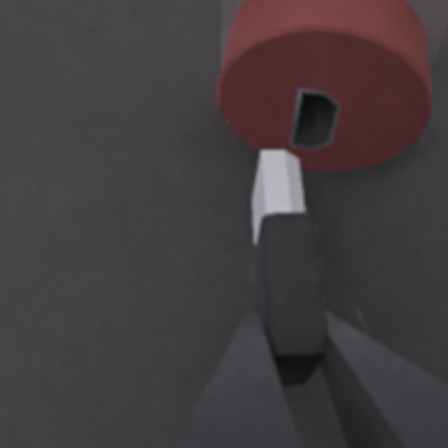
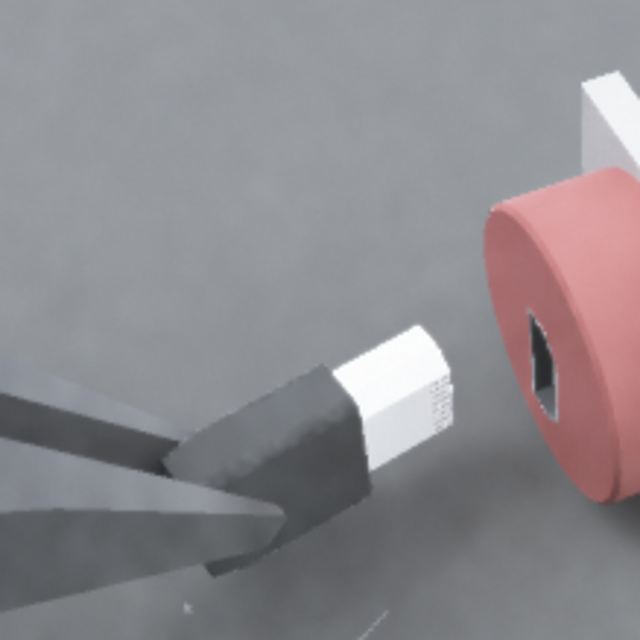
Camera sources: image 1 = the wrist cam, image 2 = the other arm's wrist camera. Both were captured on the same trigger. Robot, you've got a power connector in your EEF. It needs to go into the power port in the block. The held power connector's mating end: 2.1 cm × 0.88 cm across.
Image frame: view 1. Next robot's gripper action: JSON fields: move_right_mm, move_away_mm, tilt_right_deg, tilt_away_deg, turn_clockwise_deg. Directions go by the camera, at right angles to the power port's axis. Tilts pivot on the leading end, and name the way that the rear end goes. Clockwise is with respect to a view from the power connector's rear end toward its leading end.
{"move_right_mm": 8.0, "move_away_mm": -2.0, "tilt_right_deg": -12, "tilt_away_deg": 0, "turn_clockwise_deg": -2}
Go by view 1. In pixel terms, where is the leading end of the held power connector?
(275, 176)
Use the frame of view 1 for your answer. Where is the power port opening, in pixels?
(314, 122)
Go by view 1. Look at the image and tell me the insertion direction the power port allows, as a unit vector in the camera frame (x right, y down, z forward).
[0.19, -0.73, 0.66]
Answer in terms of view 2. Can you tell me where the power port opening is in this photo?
(543, 371)
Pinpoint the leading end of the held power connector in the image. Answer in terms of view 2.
(437, 380)
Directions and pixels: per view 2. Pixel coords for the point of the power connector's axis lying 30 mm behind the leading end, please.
(284, 466)
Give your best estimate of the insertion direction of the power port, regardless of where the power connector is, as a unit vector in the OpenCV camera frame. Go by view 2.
[0.88, -0.35, 0.32]
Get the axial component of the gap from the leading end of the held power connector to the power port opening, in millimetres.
16.4 mm
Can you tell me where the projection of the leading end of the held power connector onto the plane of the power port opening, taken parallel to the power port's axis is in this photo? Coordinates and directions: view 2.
(525, 348)
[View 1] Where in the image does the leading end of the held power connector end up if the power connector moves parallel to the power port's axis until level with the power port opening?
(283, 123)
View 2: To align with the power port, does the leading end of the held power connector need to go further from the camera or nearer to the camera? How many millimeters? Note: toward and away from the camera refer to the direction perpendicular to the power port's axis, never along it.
Nearer, 6.6 mm
